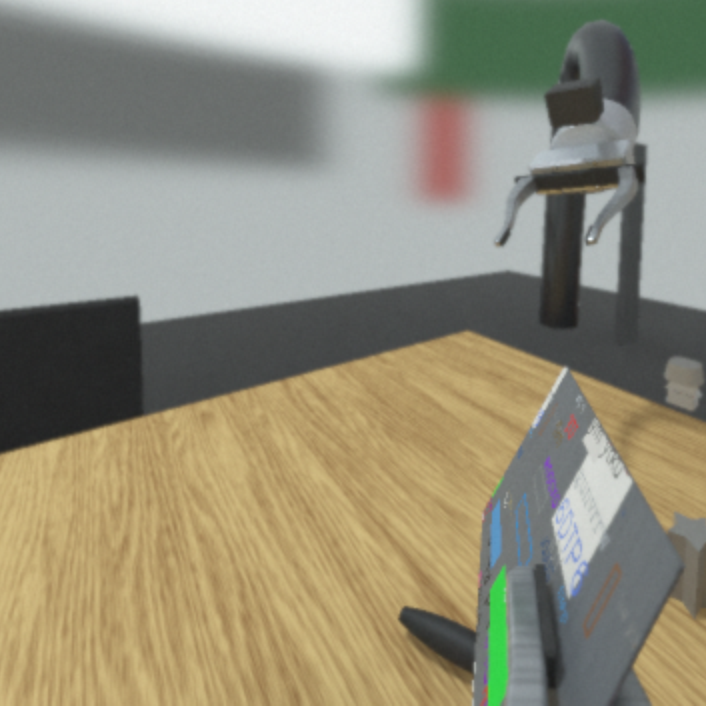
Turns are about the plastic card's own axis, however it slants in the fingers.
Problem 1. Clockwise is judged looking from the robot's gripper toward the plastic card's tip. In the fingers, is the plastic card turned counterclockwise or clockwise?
clockwise
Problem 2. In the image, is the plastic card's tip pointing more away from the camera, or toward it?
away
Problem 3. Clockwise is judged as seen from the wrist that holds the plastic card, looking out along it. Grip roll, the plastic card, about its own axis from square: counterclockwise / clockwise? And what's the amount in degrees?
clockwise, 29°
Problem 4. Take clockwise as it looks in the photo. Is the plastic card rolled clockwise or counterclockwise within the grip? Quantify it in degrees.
clockwise, 29°
